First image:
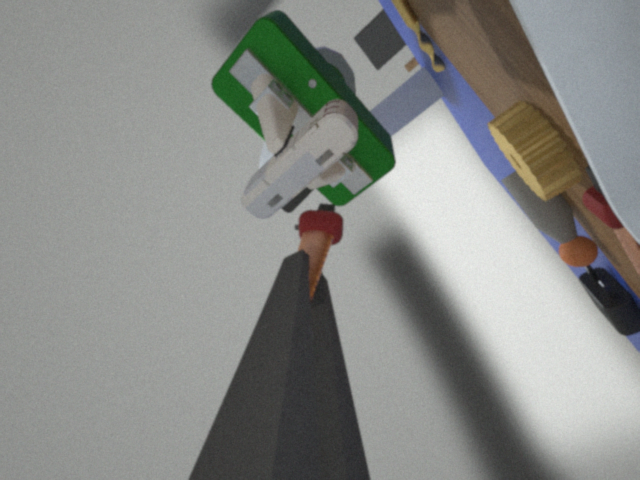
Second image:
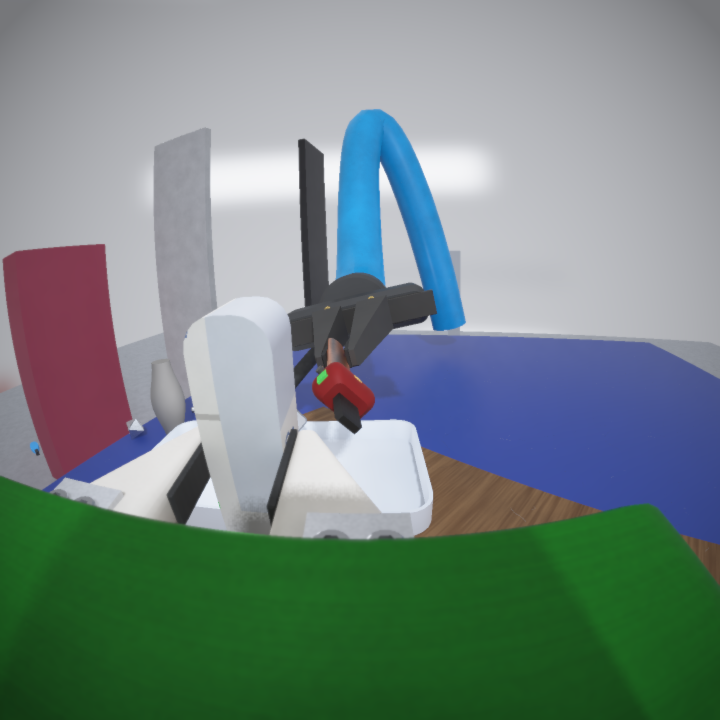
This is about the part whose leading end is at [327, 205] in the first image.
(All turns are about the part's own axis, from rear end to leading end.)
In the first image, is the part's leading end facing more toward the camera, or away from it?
Away
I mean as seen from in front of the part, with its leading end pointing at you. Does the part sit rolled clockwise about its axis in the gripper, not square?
No
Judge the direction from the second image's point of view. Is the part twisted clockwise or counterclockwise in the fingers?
Counterclockwise
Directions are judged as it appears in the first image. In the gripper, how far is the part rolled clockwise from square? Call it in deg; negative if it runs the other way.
31
